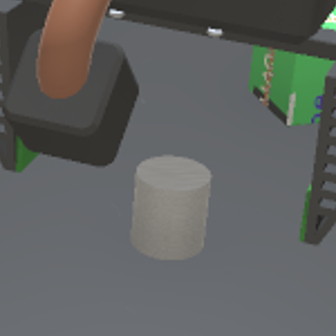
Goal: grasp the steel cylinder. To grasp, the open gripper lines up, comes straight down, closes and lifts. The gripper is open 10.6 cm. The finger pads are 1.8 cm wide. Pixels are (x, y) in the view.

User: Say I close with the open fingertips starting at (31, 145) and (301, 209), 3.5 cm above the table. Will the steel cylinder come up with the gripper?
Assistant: No.
